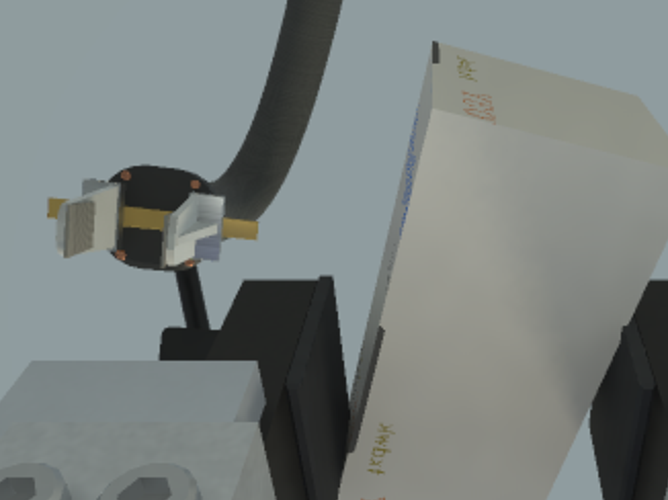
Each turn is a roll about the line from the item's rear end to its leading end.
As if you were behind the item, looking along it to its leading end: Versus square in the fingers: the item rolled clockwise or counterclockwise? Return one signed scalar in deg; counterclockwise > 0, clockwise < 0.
-15
